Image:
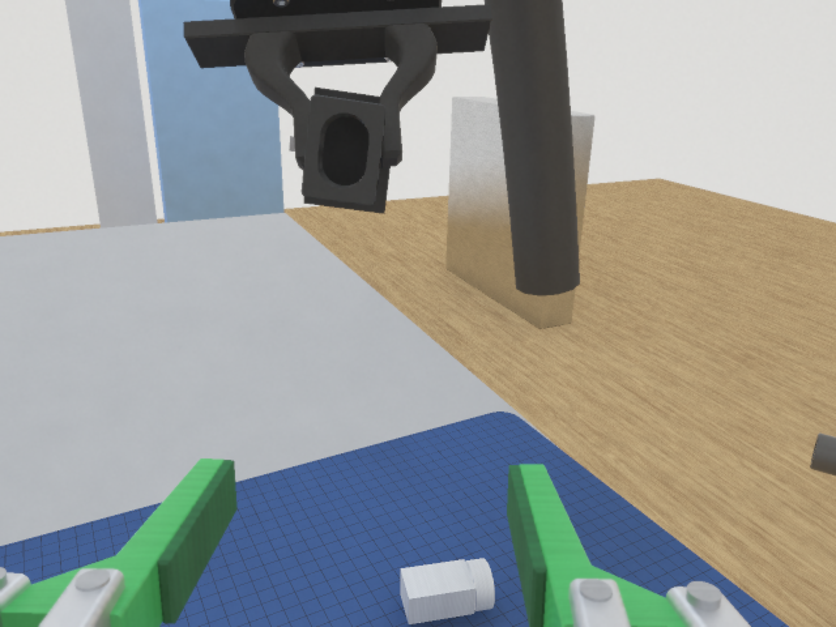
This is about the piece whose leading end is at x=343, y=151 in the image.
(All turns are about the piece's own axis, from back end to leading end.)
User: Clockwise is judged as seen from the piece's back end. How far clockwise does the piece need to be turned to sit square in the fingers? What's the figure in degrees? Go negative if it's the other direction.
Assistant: 11
